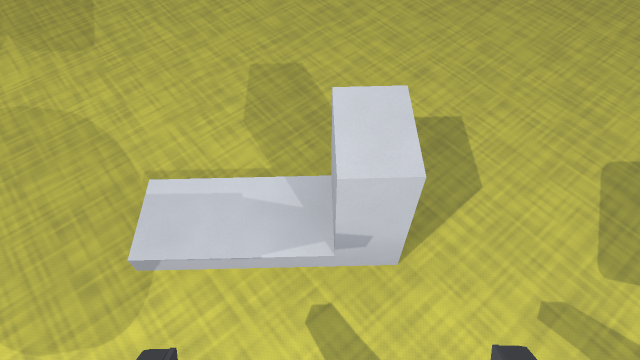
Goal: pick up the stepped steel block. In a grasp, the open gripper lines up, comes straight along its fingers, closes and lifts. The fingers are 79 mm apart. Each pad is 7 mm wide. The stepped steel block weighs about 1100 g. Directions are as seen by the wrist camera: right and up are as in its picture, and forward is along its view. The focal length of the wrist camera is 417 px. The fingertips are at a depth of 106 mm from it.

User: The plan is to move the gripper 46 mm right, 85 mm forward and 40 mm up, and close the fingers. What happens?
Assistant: A finger hits the stepped steel block on the way in.
